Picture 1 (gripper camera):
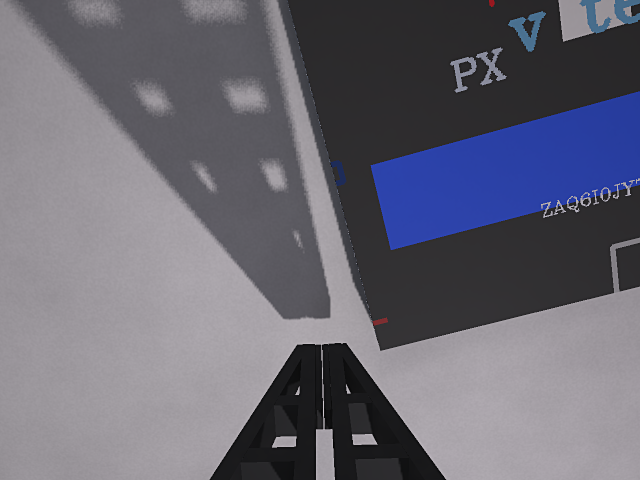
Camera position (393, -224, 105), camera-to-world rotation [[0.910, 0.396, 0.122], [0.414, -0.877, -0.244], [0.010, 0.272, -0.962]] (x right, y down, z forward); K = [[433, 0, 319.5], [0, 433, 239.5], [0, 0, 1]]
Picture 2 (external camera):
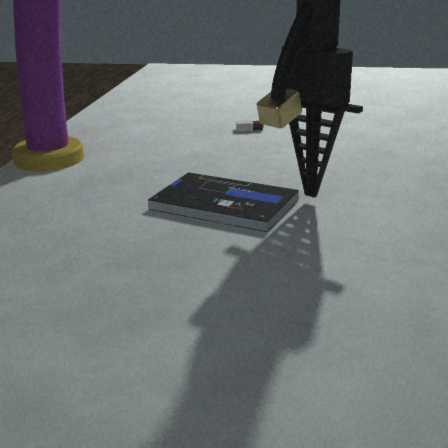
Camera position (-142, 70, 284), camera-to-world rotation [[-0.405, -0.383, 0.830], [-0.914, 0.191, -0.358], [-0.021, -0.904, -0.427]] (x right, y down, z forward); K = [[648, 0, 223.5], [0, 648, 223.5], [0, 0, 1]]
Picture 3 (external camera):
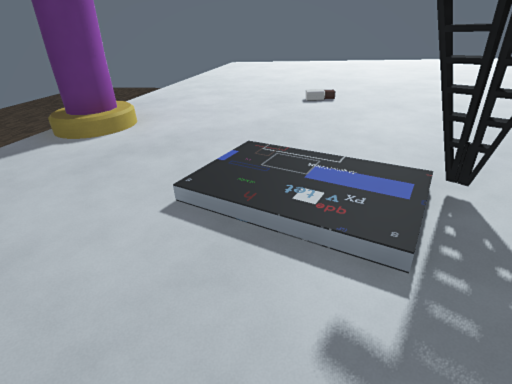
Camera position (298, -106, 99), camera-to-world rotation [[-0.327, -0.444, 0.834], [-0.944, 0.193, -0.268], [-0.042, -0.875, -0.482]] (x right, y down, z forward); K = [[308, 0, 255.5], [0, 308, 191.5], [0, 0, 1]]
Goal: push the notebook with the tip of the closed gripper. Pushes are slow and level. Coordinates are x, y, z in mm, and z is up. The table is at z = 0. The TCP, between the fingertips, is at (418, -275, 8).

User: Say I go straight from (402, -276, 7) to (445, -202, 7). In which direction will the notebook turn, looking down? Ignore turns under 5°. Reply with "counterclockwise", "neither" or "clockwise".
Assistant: neither
